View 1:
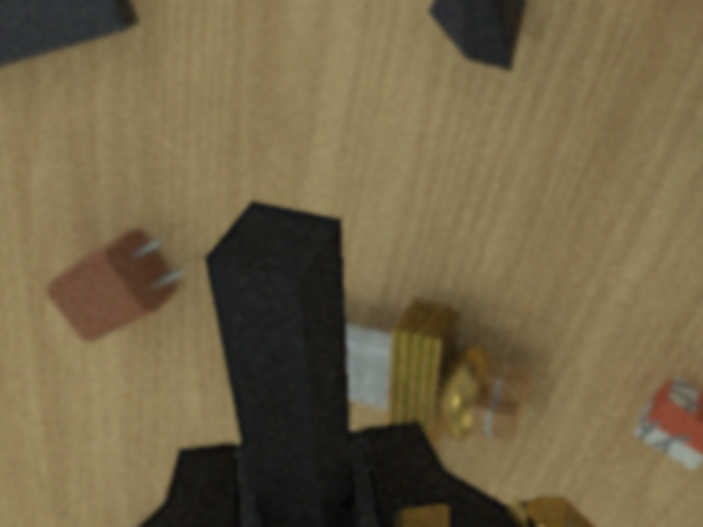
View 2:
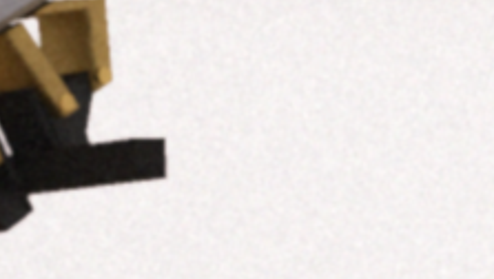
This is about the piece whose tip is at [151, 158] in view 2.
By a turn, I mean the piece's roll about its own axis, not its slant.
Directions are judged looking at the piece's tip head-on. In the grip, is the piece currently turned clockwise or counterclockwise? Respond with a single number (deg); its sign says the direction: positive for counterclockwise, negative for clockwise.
-30

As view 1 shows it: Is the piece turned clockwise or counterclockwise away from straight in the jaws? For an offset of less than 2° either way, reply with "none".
clockwise

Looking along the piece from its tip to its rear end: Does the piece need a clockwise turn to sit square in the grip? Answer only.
no

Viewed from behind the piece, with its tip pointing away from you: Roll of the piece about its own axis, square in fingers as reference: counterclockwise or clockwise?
counterclockwise
